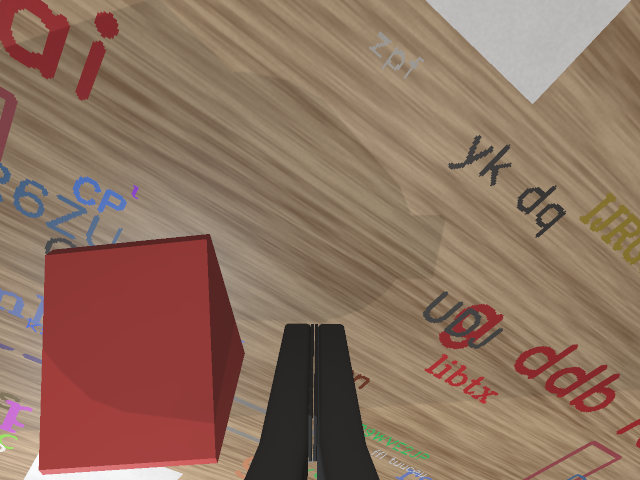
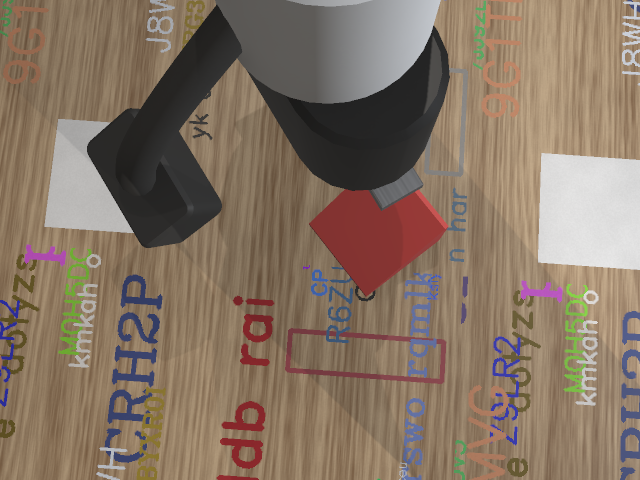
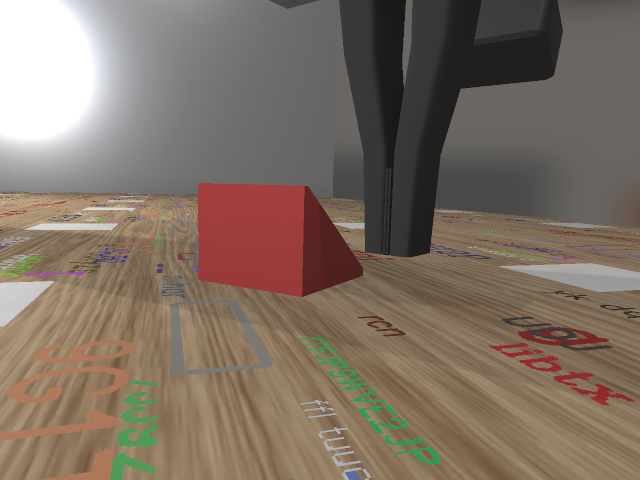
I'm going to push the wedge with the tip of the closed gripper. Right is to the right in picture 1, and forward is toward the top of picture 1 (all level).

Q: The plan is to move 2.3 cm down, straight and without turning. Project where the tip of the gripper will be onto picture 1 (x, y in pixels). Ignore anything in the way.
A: (315, 291)

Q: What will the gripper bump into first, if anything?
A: The table
